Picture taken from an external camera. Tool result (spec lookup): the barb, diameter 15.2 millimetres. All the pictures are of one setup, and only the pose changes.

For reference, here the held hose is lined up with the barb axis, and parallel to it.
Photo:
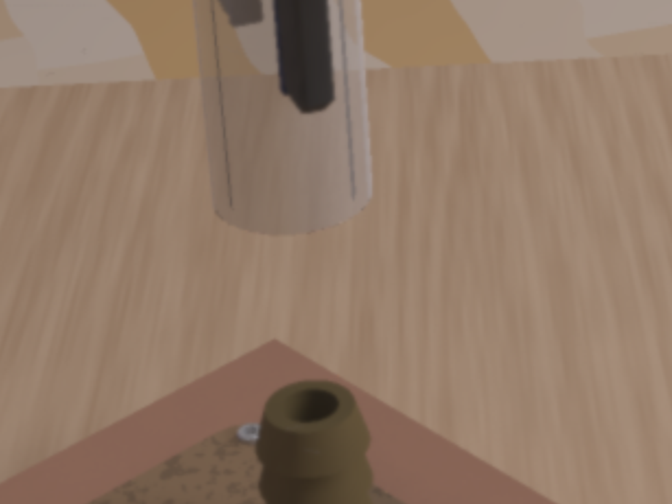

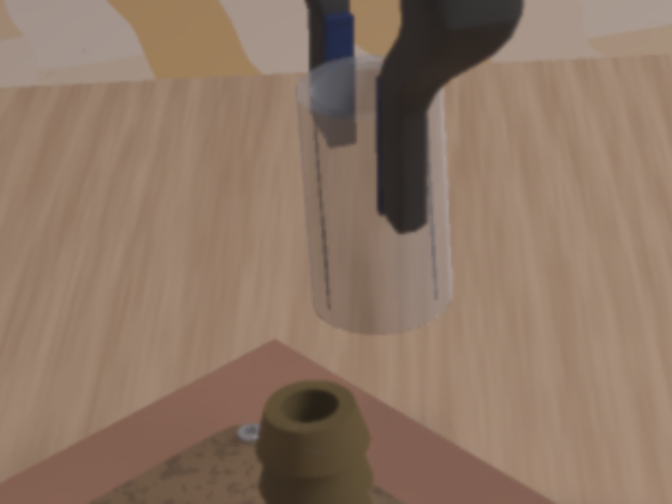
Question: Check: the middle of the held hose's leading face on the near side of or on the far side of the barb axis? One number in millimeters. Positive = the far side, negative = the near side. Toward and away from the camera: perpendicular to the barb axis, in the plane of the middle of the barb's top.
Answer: 24.6
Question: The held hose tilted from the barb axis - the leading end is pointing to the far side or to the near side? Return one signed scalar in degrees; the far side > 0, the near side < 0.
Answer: 0
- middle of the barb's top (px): (309, 405)

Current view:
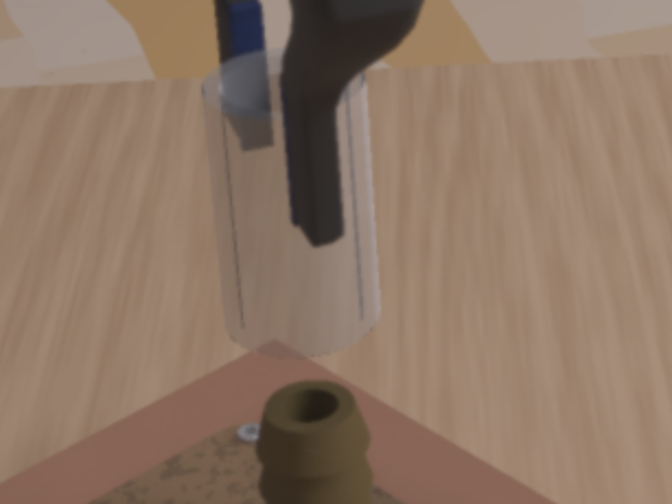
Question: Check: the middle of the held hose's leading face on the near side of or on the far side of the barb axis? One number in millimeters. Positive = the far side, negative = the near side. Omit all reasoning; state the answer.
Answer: -0.1
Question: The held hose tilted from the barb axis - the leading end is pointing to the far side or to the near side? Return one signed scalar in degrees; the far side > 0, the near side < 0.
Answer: 0
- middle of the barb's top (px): (309, 405)

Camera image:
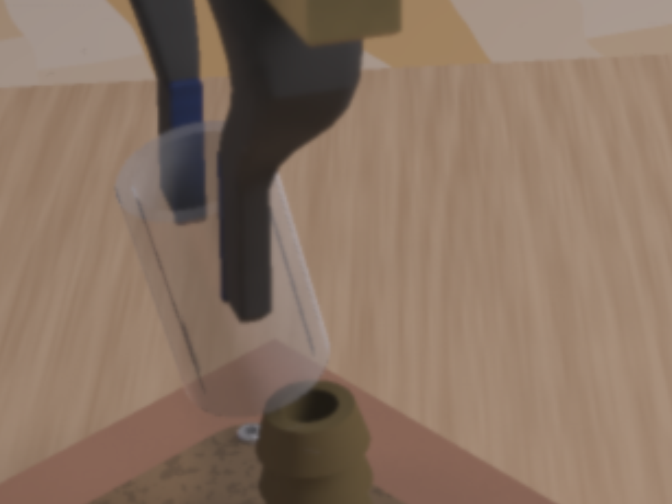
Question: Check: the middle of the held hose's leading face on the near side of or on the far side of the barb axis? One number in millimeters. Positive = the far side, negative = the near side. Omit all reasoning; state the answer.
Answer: 7.5
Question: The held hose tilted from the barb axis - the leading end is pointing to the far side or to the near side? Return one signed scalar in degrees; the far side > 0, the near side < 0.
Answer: 9
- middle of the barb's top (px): (309, 405)

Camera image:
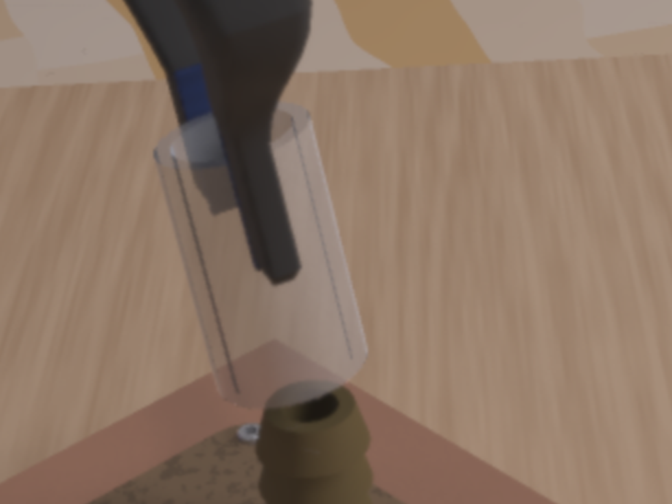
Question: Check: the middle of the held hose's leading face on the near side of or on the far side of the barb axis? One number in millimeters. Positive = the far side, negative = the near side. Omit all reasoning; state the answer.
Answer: -0.4
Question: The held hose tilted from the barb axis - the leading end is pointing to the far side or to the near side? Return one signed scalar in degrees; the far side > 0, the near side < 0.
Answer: -6
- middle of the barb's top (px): (309, 405)

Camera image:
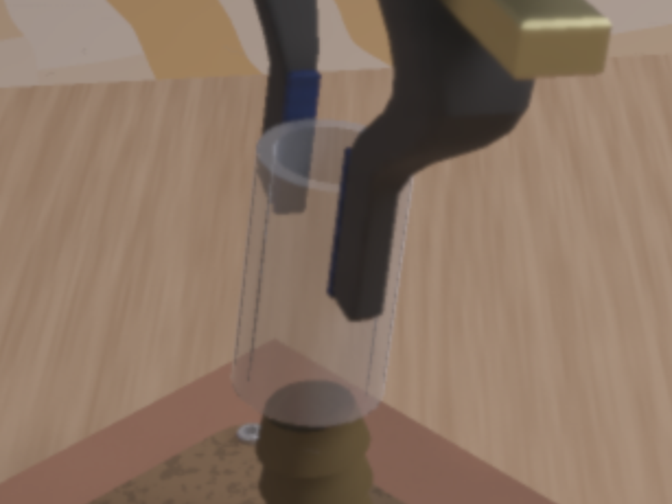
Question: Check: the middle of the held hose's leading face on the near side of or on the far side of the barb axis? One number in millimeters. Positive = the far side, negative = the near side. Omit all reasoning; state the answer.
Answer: 0.0
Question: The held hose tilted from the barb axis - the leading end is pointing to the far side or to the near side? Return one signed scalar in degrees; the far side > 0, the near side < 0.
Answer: -1
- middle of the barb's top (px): (309, 405)

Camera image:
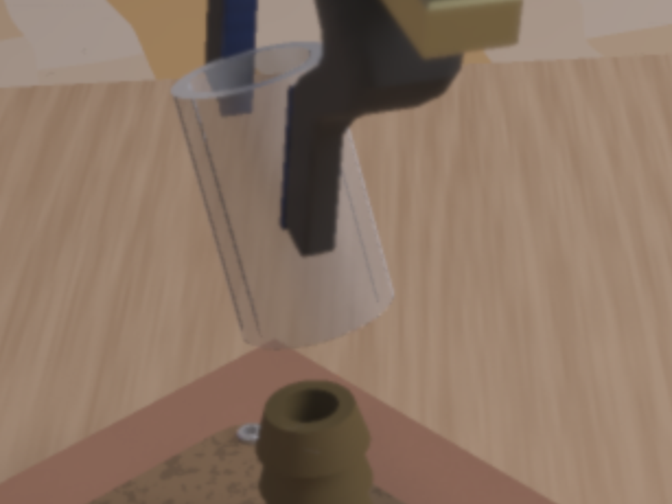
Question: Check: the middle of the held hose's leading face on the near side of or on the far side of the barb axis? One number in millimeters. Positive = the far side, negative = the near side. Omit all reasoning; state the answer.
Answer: -2.4
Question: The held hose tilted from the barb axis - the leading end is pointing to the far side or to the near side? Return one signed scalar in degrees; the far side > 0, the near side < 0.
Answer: -11
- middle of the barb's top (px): (309, 405)

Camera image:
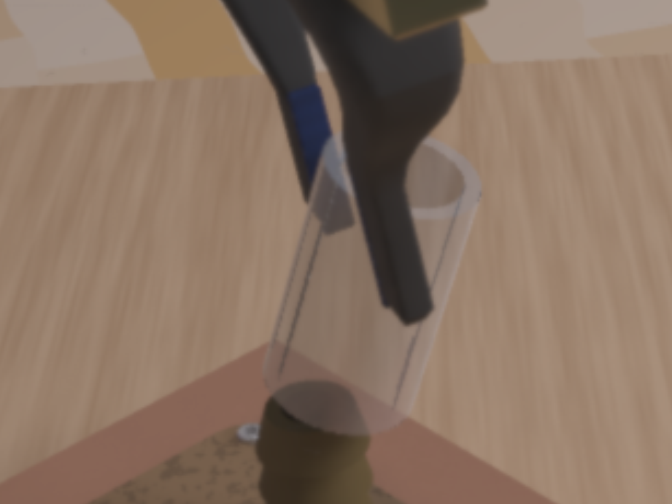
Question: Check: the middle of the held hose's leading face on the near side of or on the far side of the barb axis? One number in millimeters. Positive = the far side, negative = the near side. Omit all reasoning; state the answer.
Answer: -3.4
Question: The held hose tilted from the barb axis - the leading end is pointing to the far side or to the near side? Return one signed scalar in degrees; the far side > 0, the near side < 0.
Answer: 5
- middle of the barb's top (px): (309, 405)
